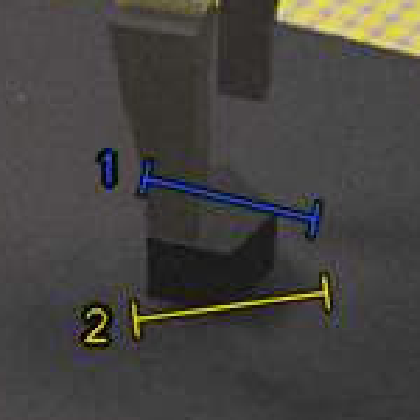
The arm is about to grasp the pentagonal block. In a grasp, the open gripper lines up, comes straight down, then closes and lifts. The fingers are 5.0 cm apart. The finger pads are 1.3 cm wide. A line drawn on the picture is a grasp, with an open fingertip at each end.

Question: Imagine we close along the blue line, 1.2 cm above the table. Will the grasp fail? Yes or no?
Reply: Yes
